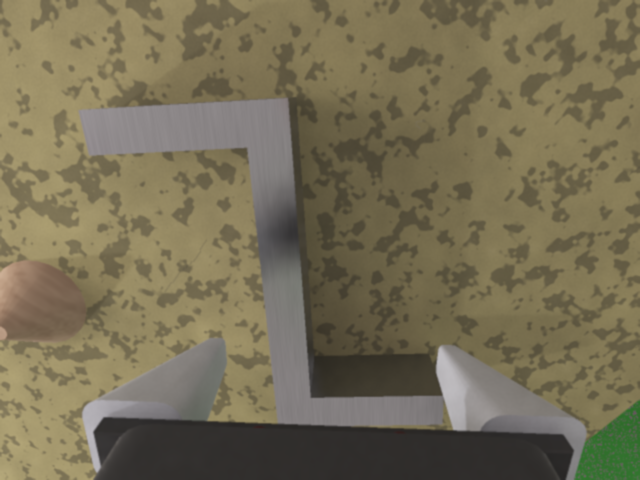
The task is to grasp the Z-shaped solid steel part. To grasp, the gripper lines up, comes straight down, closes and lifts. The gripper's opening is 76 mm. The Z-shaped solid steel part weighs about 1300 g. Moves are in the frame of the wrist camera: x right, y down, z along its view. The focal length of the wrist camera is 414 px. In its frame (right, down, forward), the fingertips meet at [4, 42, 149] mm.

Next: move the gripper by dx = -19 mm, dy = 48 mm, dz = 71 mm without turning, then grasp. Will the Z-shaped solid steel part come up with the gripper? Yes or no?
No
